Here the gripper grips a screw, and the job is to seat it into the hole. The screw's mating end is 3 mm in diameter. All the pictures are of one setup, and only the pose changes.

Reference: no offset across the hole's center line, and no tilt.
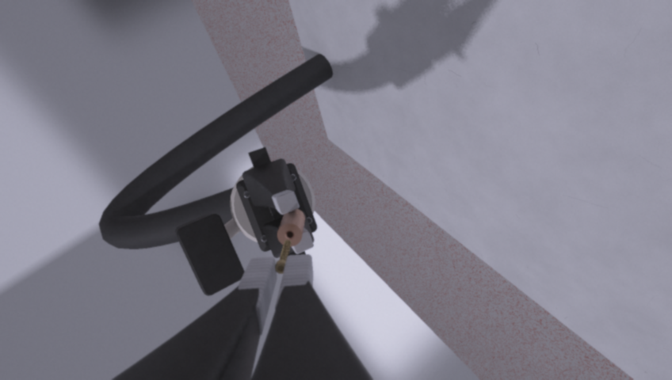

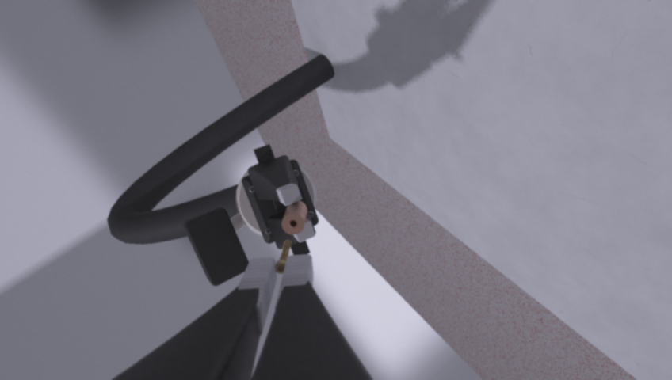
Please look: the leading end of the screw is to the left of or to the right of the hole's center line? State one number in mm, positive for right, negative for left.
0
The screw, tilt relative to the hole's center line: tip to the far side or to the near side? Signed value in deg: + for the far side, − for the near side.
0
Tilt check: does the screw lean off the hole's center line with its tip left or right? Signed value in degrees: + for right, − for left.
0
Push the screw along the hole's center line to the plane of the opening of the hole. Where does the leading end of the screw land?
(292, 224)
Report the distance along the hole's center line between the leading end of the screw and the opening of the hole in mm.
23 mm

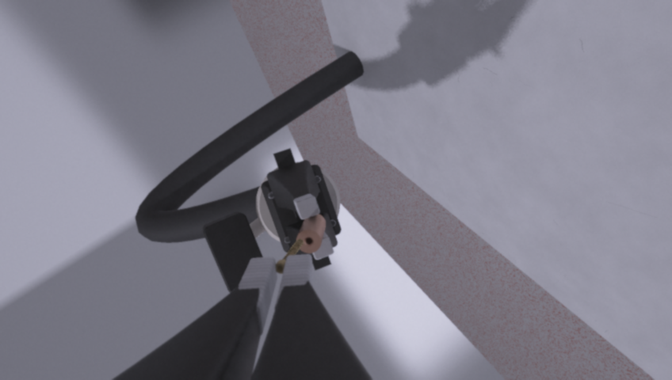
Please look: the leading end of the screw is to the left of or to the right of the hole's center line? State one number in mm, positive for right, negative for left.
-3
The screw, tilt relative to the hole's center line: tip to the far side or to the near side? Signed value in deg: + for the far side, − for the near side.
-4
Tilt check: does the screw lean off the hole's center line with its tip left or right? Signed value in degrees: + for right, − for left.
8
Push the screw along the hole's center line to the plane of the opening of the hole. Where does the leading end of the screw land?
(302, 236)
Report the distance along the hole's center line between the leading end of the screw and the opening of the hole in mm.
6 mm

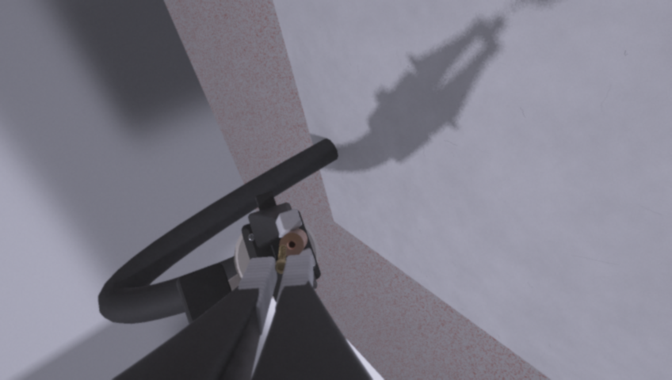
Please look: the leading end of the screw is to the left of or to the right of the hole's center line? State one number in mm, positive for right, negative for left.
-3
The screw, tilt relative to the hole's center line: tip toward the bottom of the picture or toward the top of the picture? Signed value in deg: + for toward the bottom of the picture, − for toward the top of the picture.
-9
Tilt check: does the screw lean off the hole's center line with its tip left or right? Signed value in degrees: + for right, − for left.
-6
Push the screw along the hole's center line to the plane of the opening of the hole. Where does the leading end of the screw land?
(285, 245)
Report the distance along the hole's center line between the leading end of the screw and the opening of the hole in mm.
Hard to tell when looking along the axis: about 0 to 16 mm. A side view would help.

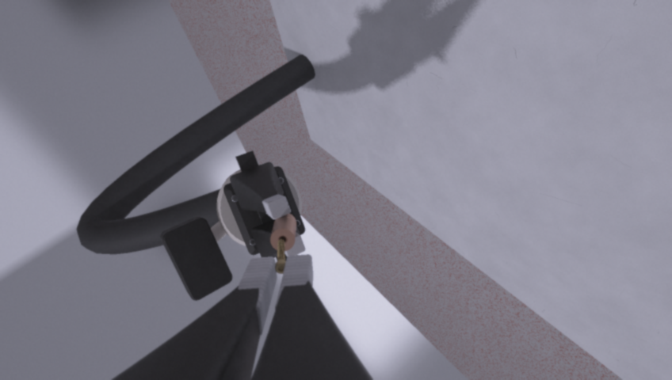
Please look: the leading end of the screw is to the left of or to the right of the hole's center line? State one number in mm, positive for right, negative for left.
-1
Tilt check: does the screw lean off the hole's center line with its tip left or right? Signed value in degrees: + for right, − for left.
-4
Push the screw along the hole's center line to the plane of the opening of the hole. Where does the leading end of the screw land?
(282, 233)
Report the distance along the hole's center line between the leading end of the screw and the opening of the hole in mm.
10 mm

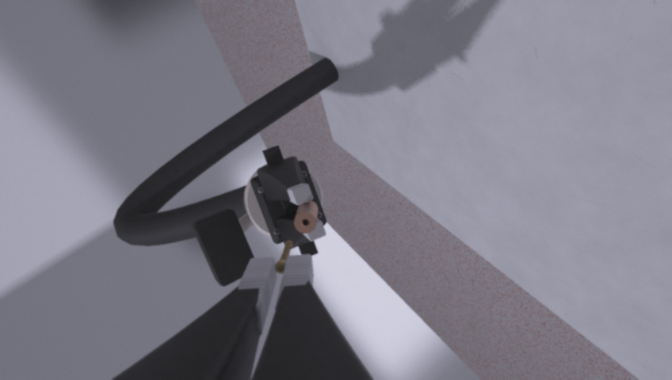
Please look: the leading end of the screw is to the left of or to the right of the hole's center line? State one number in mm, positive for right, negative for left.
-5
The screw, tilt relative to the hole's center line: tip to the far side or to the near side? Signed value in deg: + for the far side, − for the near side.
0
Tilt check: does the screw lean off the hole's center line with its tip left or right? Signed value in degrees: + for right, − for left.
1
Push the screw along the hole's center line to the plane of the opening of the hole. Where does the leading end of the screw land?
(294, 224)
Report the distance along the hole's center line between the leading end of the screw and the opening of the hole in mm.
25 mm

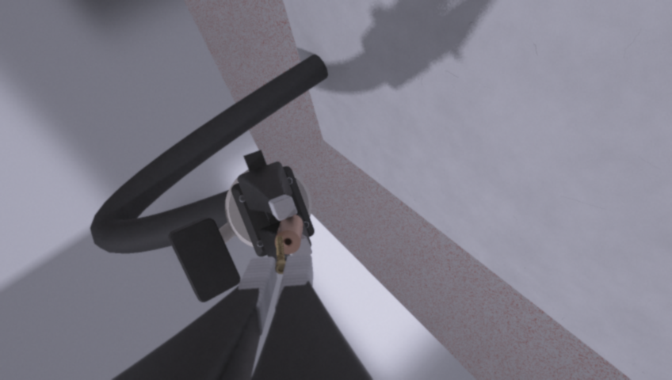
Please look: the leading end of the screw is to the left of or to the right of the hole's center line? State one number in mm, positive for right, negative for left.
-4
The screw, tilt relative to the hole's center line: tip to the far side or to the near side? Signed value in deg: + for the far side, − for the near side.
-3
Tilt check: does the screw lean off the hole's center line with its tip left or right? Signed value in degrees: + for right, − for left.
-9
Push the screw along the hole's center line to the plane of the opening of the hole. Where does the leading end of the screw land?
(280, 236)
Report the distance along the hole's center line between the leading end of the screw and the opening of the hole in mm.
3 mm

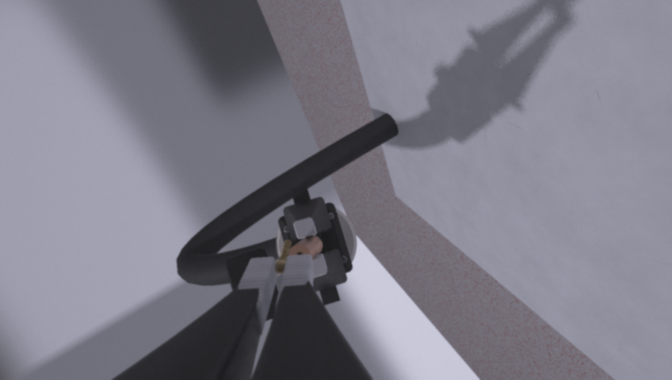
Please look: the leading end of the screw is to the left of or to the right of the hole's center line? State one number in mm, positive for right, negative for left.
0
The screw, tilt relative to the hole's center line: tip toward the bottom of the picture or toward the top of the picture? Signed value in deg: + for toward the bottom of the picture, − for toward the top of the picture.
-10
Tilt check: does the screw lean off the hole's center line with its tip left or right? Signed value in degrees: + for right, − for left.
-13
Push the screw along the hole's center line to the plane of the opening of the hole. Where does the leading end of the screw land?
(298, 235)
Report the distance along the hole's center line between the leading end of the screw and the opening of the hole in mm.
16 mm
